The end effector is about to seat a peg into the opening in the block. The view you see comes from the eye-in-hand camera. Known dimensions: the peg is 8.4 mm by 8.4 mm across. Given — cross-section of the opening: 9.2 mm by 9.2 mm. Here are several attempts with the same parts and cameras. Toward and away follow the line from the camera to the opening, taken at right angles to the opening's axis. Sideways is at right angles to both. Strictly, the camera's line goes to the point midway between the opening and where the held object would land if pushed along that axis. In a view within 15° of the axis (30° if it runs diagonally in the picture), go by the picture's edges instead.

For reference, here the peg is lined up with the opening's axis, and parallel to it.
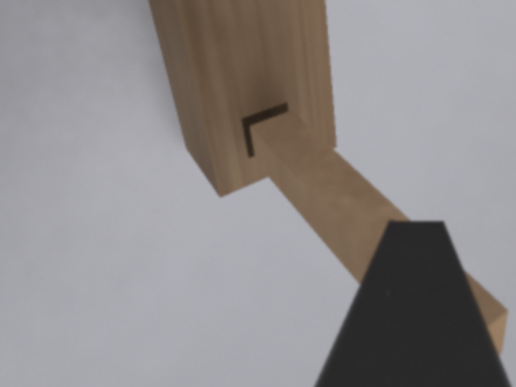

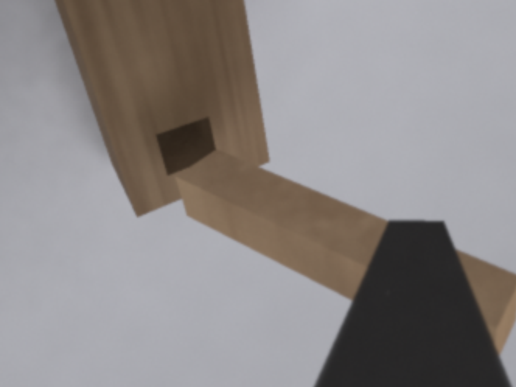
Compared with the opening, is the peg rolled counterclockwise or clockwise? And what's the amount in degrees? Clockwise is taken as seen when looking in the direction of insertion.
0 degrees

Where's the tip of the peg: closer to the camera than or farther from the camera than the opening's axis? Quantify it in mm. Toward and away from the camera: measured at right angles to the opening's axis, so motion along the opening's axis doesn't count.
Farther, 1 mm

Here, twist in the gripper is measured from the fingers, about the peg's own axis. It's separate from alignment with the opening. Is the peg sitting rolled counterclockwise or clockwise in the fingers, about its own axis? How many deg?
0 degrees
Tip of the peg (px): [201, 182]
